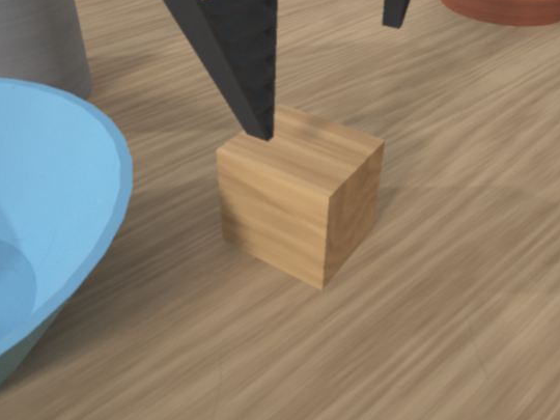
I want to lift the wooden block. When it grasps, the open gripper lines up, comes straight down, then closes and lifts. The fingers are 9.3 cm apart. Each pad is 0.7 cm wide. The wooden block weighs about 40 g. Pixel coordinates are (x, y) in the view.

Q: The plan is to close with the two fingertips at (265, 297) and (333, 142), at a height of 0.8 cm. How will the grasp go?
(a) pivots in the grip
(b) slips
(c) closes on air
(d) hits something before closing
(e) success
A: e
